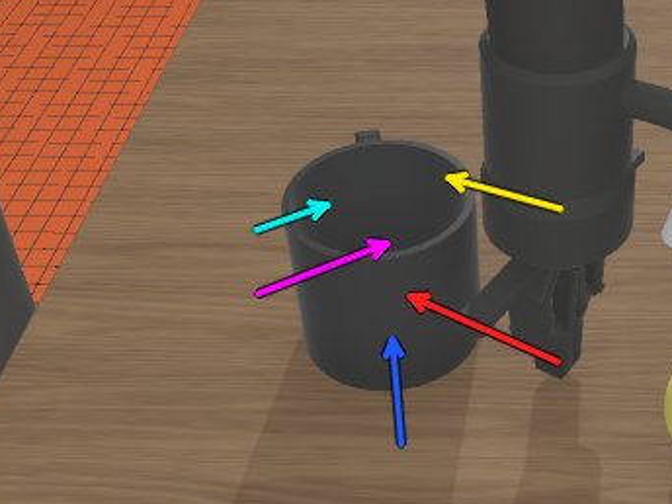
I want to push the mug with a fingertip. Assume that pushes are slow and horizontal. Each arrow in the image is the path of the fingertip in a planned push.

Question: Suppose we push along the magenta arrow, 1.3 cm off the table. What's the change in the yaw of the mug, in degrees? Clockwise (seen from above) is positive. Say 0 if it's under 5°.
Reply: 44
